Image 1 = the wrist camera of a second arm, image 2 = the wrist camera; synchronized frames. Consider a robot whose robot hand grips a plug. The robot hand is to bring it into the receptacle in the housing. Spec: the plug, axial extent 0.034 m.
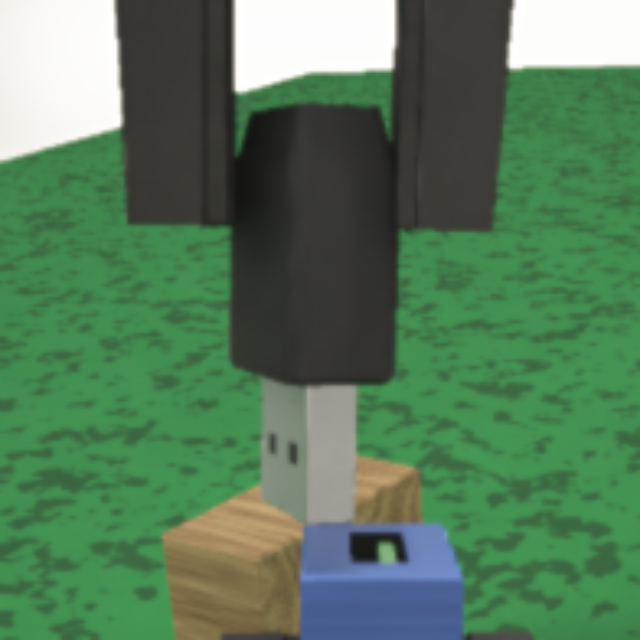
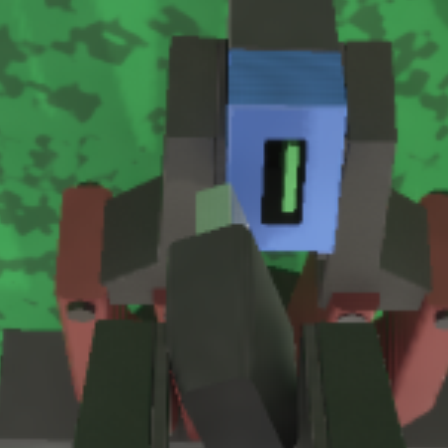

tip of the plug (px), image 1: [306, 511]
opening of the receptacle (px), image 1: [377, 547]
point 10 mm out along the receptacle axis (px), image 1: [378, 437]
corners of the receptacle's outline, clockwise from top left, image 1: [348, 532], [402, 532], [409, 563], [350, 563]
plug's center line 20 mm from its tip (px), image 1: [310, 280]
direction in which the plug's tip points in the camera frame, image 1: [-0.02, 0.98, 0.21]
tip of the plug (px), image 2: [229, 225]
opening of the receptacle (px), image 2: [283, 182]
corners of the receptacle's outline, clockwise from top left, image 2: [264, 138], [308, 139], [301, 225], [260, 224]
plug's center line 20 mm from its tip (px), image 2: [233, 337]
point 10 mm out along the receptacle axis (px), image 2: [286, 233]
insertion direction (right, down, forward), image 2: [0.01, -0.60, 0.80]
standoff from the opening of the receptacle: 4.0 mm
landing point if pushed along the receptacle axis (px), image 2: [229, 205]
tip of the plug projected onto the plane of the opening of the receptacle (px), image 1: [306, 556]
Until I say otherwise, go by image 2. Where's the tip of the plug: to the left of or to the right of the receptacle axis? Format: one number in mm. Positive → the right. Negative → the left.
-6.6
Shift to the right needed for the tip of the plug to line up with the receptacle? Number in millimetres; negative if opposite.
6.6
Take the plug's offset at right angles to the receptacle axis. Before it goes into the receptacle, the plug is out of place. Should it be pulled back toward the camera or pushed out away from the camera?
Pulled back
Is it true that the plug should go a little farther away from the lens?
No
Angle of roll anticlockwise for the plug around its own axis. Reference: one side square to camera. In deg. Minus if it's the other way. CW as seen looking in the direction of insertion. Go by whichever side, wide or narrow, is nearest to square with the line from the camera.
18
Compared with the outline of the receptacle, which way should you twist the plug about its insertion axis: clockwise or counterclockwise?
Twist it clockwise.
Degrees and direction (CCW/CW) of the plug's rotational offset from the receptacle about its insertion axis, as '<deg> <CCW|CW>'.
21 CCW
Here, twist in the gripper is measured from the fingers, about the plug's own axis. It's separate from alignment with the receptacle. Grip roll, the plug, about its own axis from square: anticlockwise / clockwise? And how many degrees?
anticlockwise, 21 degrees
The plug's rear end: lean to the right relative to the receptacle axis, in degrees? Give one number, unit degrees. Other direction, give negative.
1
